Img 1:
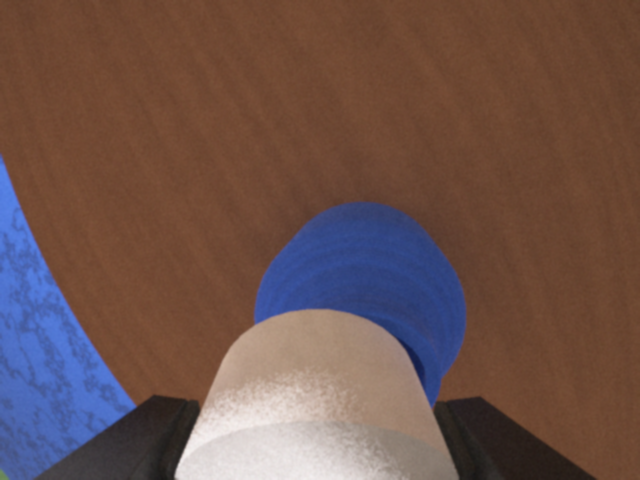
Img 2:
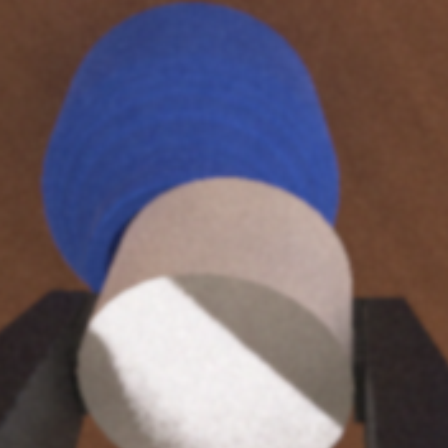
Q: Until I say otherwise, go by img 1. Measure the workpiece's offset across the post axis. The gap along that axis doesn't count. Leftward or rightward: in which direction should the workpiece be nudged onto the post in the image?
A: Rightward

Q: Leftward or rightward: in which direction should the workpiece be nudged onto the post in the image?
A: Rightward

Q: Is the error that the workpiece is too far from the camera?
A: Yes

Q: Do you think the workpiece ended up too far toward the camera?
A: No

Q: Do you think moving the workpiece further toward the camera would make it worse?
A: No

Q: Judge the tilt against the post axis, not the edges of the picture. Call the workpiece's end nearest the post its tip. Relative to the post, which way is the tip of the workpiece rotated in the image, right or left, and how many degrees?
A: Left, 7.6 degrees

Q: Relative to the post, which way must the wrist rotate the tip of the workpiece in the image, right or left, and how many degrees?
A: Right, 7.6 degrees

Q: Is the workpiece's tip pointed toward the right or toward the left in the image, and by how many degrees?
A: Toward the left, 7.6°
